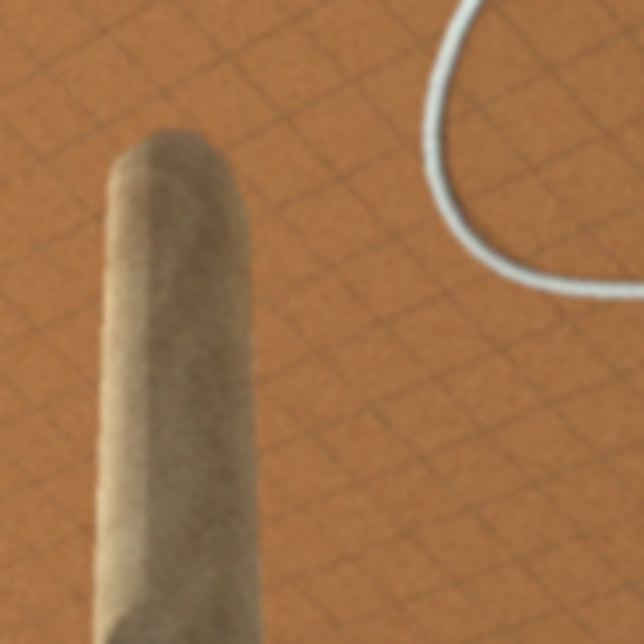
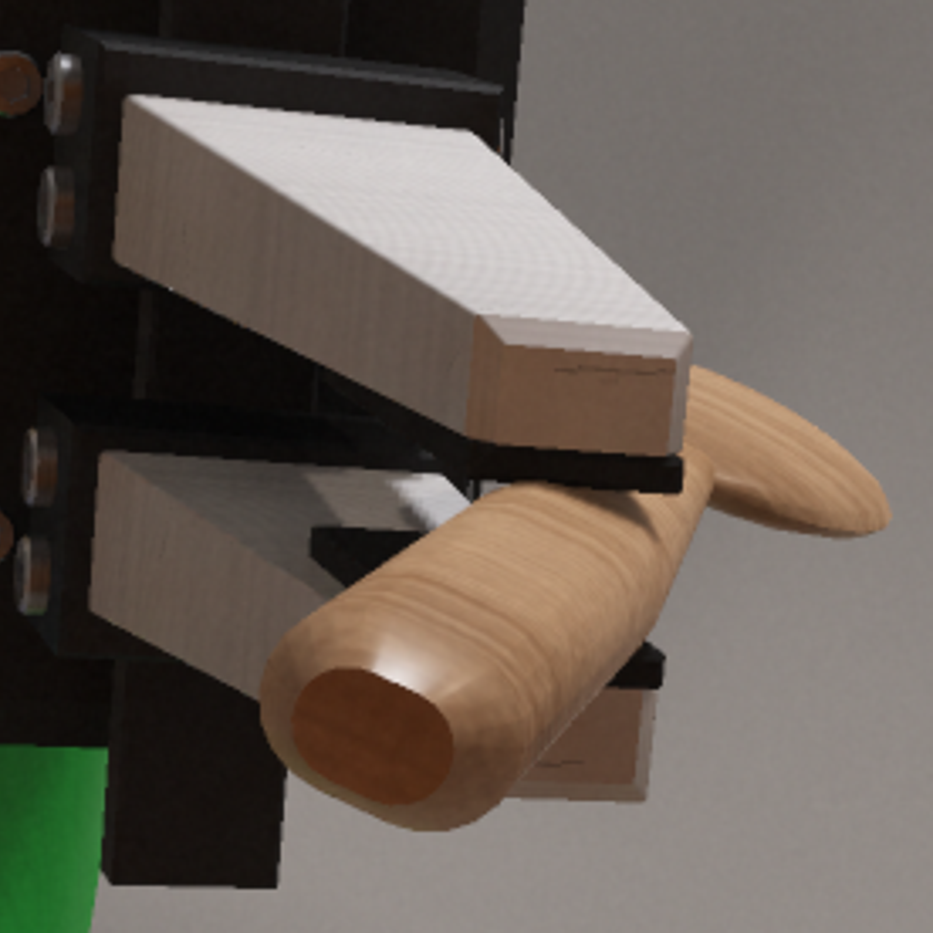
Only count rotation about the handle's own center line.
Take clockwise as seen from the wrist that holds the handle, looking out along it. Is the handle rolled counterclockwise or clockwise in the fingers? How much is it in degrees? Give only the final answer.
19 deg counterclockwise
